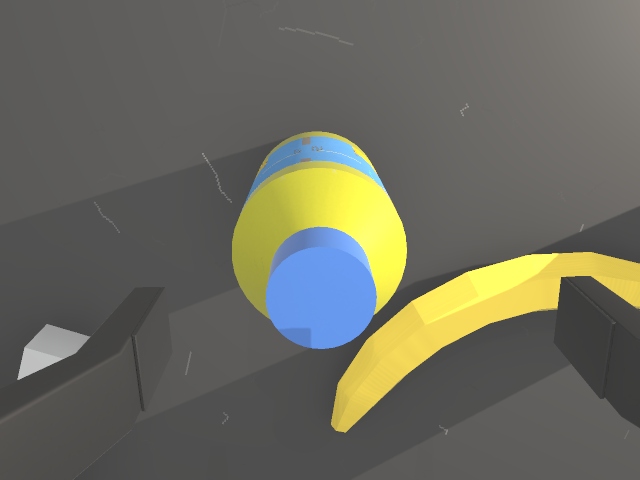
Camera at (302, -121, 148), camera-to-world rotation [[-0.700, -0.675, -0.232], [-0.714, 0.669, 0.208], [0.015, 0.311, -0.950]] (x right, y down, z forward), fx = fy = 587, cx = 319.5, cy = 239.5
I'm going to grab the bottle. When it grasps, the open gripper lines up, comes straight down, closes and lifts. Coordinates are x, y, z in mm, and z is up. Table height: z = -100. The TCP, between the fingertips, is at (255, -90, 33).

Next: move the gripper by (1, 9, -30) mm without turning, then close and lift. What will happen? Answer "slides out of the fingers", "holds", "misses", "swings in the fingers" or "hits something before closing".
holds

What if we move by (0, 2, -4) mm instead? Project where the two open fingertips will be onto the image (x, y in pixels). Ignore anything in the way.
(166, 318) and (540, 308)

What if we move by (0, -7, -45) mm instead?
(220, 236) and (513, 229)

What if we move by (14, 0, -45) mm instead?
(167, 218) and (463, 210)

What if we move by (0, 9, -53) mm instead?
(189, 262) and (464, 255)
